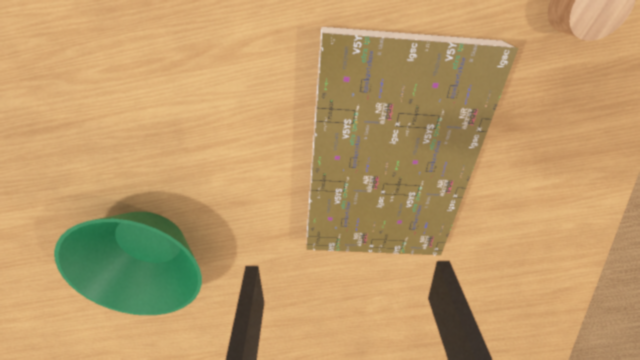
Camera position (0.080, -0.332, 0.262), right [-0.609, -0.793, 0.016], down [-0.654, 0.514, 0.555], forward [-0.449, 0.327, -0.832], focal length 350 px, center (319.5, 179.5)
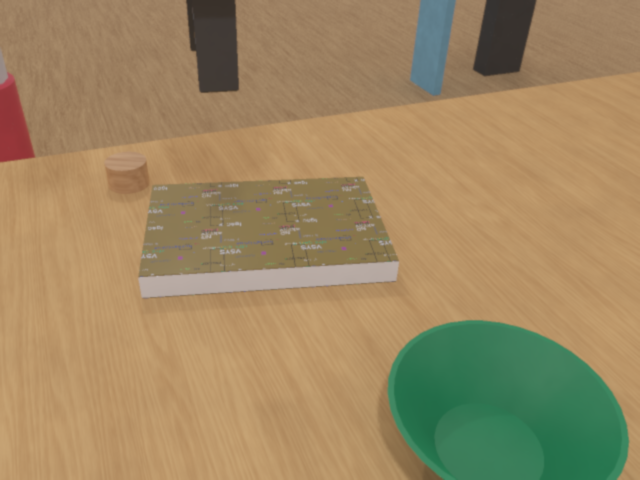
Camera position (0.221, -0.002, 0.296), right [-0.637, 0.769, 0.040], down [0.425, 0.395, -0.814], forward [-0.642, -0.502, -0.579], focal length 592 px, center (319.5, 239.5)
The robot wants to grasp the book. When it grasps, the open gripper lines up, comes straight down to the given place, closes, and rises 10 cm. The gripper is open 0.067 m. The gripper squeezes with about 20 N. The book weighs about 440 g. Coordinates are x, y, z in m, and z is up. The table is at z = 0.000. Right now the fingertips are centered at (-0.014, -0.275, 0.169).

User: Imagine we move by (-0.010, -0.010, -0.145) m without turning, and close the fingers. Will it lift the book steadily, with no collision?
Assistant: No
